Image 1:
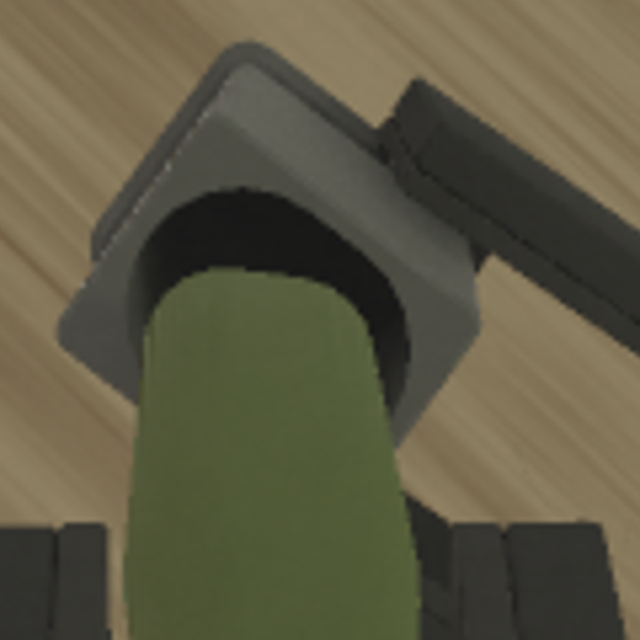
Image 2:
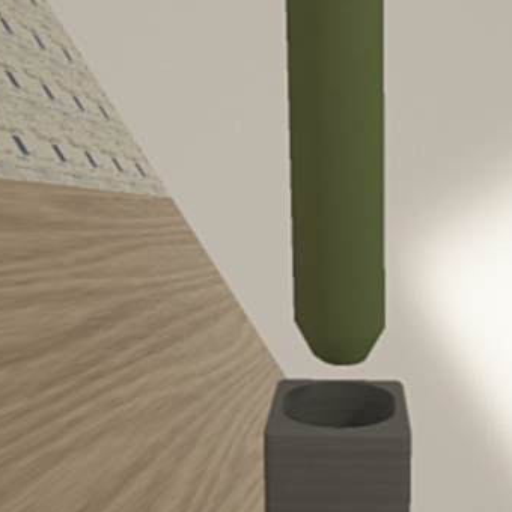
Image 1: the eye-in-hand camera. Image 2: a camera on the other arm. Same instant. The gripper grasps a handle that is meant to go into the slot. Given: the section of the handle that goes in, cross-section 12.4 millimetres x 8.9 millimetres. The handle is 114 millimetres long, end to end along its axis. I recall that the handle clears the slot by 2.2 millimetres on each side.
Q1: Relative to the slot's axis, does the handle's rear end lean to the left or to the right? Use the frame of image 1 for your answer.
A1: Right
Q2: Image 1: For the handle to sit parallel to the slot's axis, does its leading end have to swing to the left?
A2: No
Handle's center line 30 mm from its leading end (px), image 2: (335, 96)
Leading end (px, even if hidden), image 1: (257, 341)
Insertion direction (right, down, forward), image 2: [0.00, 0.99, 0.12]
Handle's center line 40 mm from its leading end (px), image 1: (269, 556)
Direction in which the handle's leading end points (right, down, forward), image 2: [0.02, 0.98, 0.21]
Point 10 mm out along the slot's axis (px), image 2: (339, 319)
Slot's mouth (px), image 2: (338, 403)
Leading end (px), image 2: (339, 354)
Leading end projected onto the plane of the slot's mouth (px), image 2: (338, 402)
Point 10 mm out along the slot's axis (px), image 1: (259, 358)
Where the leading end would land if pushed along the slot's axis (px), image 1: (261, 324)
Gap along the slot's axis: 6 mm
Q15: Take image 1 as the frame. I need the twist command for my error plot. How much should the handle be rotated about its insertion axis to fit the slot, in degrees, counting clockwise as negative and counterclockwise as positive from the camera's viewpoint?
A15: -29.1°
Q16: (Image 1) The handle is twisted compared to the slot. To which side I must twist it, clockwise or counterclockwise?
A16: Clockwise
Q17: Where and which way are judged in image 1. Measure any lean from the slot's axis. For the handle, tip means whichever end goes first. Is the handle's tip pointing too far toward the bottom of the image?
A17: No
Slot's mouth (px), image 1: (267, 328)
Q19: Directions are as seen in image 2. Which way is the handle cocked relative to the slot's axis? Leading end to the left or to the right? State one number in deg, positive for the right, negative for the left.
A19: 1.1
